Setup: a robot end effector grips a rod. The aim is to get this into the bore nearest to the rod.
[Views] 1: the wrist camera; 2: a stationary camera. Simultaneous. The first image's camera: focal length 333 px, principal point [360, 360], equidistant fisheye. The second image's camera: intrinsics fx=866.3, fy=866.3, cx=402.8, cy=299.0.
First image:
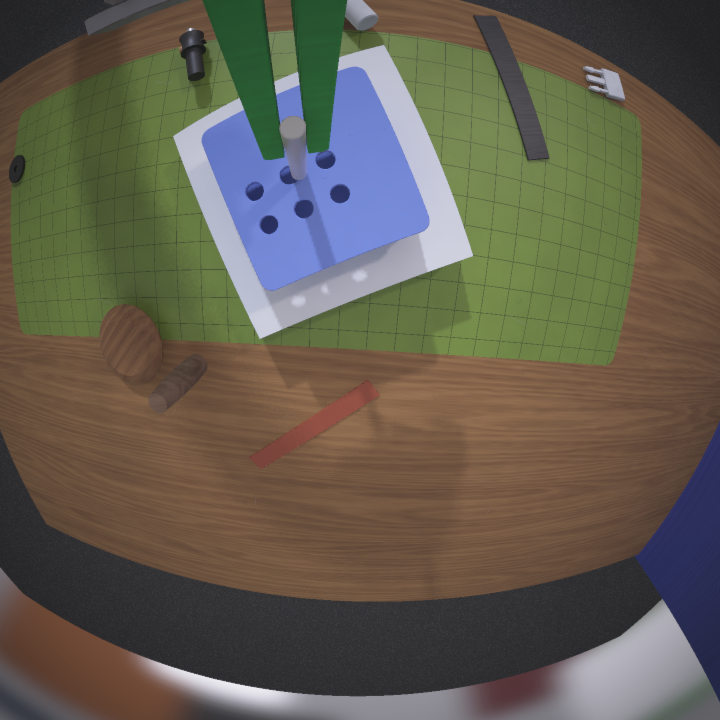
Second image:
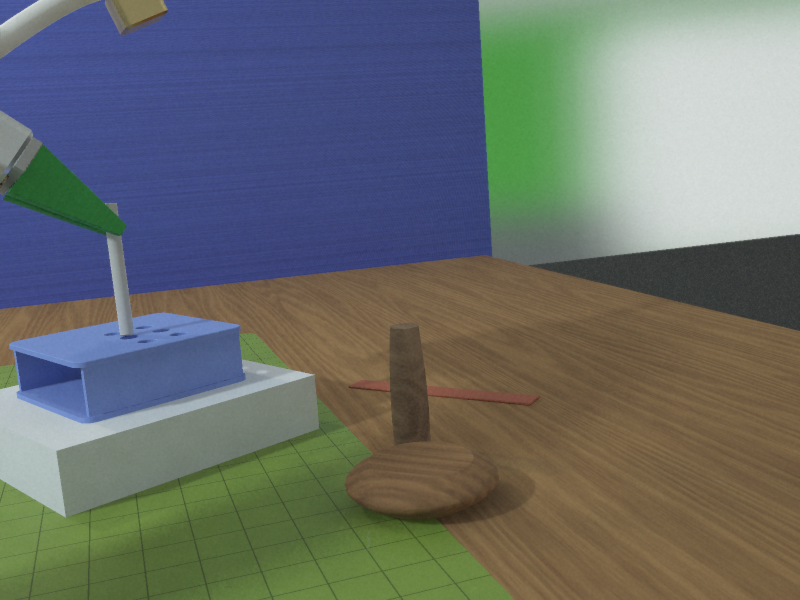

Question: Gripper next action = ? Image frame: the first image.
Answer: Swing the rod's rear end 7° left, pivoting on its leading end. Move the rod 5.5 mm left. Then push it straight in.
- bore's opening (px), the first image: [289, 175]
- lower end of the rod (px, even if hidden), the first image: [299, 172]
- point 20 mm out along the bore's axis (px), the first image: [281, 168]
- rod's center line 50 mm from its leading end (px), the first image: [295, 150]
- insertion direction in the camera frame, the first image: [-0.02, -0.36, 0.93]
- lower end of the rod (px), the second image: [127, 334]
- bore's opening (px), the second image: [129, 337]
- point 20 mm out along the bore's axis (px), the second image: [125, 305]
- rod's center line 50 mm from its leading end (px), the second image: [116, 254]
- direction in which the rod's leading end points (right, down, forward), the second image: [0.12, 0.99, 0.05]
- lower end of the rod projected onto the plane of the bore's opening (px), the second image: [127, 335]
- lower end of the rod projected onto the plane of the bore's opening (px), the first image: [299, 173]
